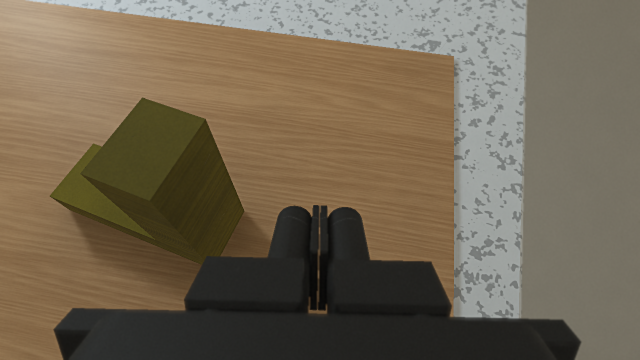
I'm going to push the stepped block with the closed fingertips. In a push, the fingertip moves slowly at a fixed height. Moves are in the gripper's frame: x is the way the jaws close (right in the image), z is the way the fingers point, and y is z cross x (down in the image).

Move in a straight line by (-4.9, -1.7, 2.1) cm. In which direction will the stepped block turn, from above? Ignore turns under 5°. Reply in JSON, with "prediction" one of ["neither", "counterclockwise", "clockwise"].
{"prediction": "counterclockwise"}

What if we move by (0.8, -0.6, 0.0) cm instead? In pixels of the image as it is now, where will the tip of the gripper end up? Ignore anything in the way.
(346, 215)

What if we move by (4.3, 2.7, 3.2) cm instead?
(420, 251)

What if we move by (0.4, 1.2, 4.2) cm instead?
(330, 207)

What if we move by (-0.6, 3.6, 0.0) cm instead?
(298, 322)

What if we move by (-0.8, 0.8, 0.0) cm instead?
(292, 253)

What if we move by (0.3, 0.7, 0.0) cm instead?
(327, 250)

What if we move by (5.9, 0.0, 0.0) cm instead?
(511, 235)
